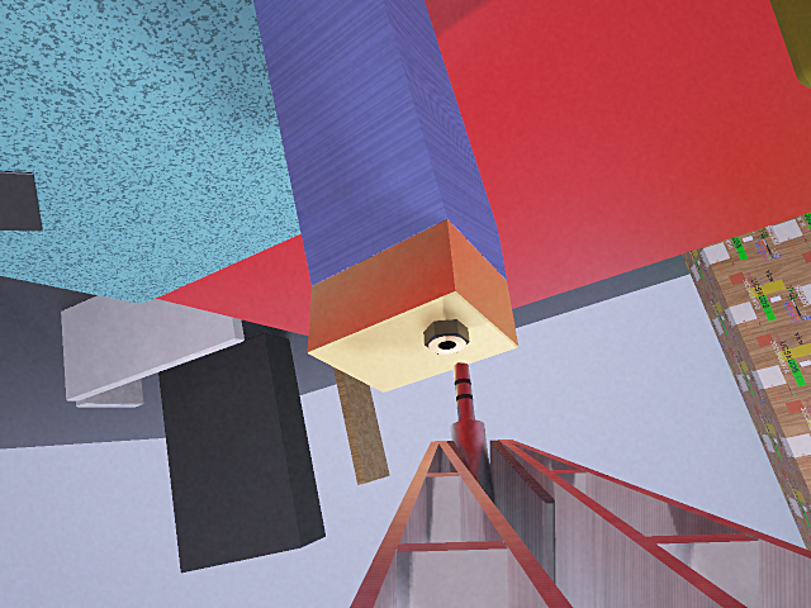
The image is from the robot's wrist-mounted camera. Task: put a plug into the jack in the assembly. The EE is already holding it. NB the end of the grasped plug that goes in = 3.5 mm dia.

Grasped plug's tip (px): x=460, y=364
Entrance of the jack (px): x=447, y=345
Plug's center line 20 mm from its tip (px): x=470, y=454
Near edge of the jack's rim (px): x=446, y=340
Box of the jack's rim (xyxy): [437, 340, 456, 349]
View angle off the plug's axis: 63.5°
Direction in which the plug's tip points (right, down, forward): [-0.03, -0.84, 0.55]
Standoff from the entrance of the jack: 6.2 mm
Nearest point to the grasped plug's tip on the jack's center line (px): x=449, y=369
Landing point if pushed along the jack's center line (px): x=458, y=339
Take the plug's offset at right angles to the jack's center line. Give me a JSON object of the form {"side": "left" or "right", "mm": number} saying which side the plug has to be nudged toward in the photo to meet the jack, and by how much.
{"side": "left", "mm": 2.6}
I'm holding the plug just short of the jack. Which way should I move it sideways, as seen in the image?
Left.
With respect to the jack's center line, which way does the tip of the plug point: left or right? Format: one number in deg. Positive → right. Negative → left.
0.0
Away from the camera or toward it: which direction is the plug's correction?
Away from the camera.
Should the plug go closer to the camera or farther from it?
Farther
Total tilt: 0.0°
